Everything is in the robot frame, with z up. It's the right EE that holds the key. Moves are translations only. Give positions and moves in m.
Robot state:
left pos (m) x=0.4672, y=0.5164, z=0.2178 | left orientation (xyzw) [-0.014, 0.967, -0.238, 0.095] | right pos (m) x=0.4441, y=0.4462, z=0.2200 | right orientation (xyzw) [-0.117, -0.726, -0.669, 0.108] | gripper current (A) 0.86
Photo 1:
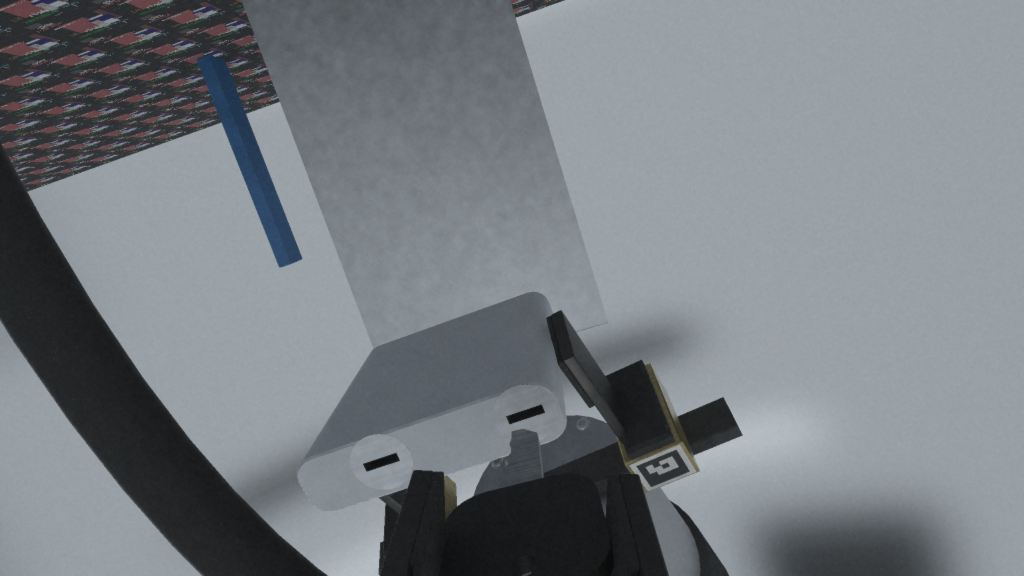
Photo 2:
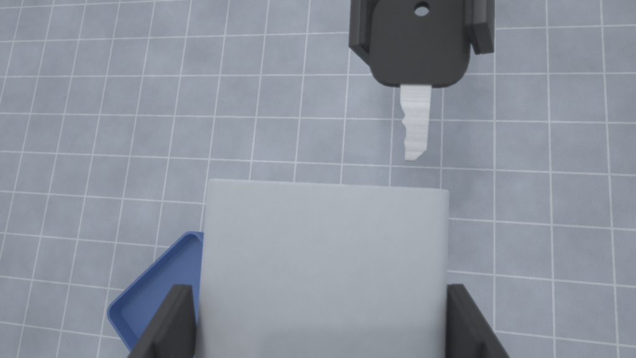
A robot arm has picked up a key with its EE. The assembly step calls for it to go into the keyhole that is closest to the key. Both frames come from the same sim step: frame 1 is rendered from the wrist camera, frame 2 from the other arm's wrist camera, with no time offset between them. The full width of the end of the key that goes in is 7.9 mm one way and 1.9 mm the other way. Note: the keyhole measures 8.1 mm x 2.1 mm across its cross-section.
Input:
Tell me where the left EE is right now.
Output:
x=0.4672, y=0.5164, z=0.2178
